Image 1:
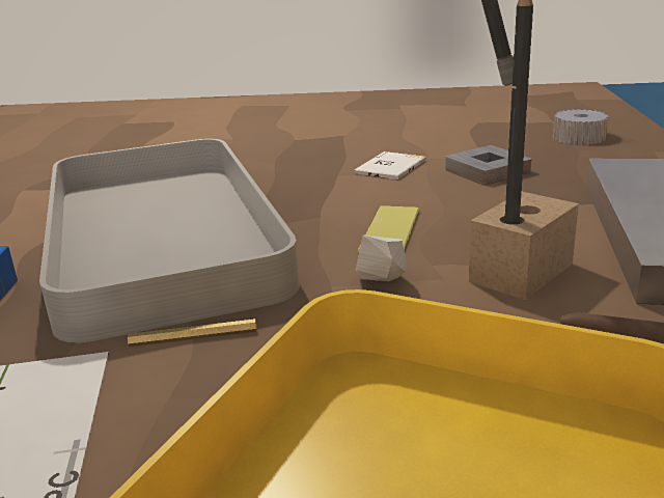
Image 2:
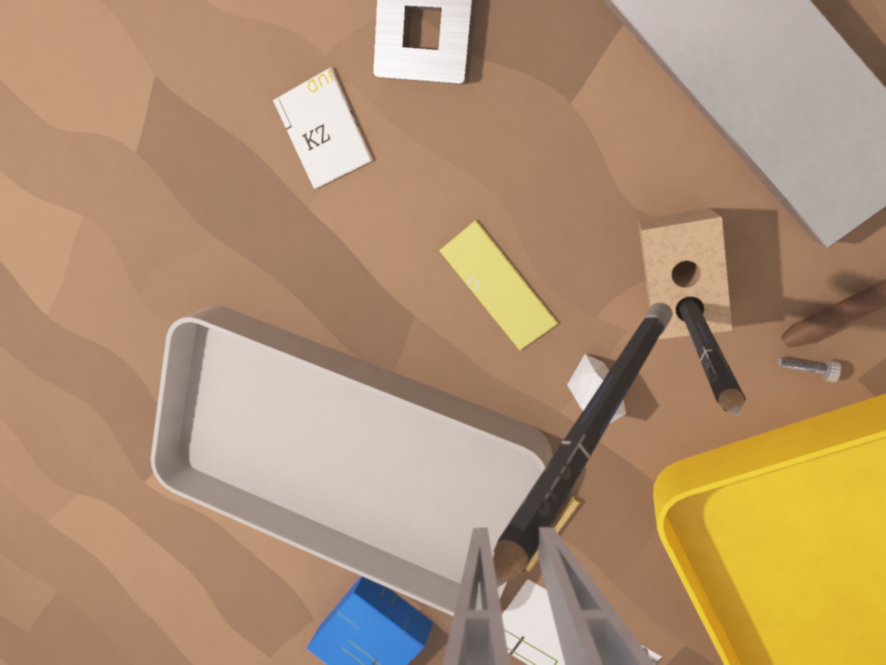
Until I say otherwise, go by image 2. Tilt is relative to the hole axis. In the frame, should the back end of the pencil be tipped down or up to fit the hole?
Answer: up

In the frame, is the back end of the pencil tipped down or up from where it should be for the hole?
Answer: down

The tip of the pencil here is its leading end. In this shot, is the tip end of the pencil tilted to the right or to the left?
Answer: It's tilted to the right.

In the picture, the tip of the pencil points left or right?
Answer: right

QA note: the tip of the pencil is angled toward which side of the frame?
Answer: Right

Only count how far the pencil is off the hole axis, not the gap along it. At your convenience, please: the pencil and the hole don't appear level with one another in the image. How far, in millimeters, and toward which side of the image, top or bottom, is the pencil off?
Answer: Toward the bottom, 1 mm

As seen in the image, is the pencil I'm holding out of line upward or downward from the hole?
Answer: downward

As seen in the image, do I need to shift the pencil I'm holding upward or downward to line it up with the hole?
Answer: upward

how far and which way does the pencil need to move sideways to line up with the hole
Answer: 14 mm right
